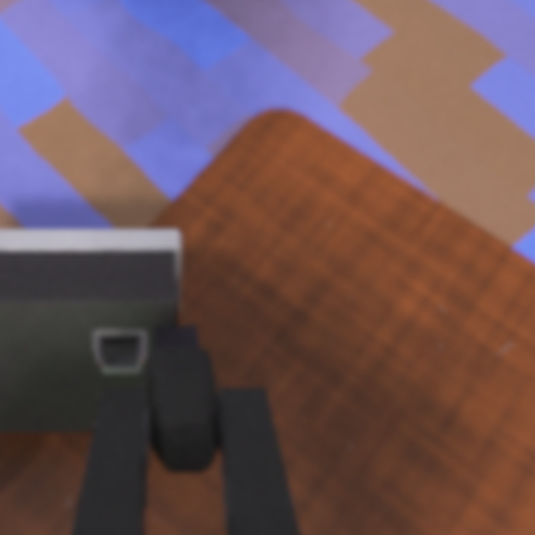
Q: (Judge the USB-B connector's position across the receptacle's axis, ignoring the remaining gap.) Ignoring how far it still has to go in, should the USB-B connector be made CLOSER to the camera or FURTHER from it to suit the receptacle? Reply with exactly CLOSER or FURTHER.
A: FURTHER
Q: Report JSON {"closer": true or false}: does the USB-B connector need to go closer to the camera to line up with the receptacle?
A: {"closer": false}
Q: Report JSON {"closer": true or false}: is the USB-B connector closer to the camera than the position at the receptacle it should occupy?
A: {"closer": true}
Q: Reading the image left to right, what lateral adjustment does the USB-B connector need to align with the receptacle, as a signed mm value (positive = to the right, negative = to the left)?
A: -10 mm
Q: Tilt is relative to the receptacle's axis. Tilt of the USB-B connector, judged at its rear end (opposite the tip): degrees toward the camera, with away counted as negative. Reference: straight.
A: 4°
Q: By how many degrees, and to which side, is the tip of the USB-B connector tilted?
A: 3° to the left
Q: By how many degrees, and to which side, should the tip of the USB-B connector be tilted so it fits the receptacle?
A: 3° to the right
